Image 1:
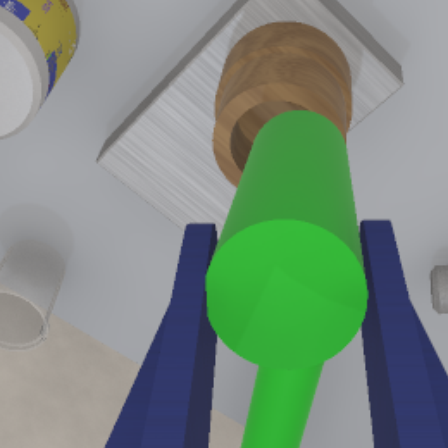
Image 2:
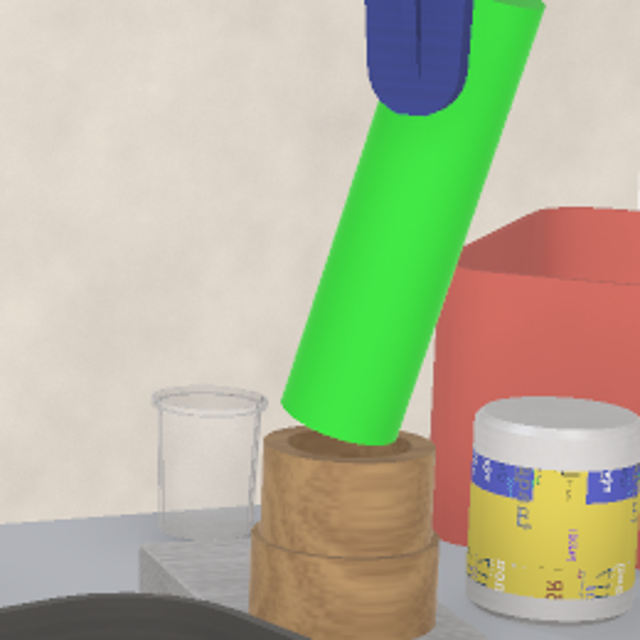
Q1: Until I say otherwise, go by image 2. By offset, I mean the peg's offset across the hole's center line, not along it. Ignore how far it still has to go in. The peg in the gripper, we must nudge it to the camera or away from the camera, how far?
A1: Away from the camera, 5.6 mm.
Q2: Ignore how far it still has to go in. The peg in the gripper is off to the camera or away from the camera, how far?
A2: To the camera, 5.6 mm.
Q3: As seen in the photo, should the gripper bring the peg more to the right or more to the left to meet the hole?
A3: It should bring it more to the right.
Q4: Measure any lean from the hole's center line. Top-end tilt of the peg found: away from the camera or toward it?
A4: The top end is tilted 8° toward the camera.
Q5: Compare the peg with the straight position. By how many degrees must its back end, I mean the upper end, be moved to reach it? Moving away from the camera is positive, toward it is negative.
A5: +8°
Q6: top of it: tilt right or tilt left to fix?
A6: left
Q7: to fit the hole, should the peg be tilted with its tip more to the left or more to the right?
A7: right
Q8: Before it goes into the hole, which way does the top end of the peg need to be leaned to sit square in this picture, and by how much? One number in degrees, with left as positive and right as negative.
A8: 15°
